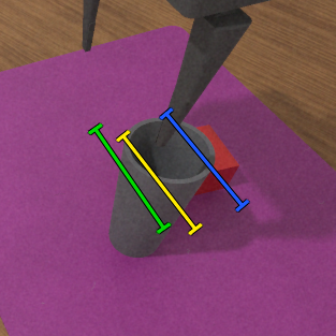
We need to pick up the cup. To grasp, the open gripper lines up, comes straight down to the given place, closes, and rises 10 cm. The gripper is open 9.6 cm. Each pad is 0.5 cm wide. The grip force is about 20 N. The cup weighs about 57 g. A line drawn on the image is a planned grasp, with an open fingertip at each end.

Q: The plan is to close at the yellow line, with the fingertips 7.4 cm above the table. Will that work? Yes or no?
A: Yes
